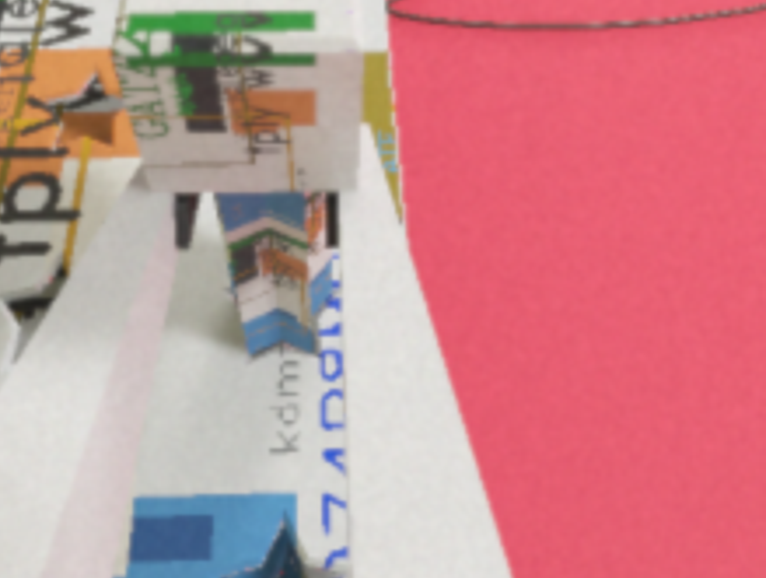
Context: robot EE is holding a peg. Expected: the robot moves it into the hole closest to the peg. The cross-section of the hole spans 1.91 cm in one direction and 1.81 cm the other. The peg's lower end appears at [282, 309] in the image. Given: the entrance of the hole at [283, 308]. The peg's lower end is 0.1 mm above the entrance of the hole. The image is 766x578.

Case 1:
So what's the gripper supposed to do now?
It's lined up and straight, so guide it straight in.
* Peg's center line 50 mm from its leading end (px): [267, 171]
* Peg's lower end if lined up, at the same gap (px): [283, 307]
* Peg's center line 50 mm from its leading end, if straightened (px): [267, 171]
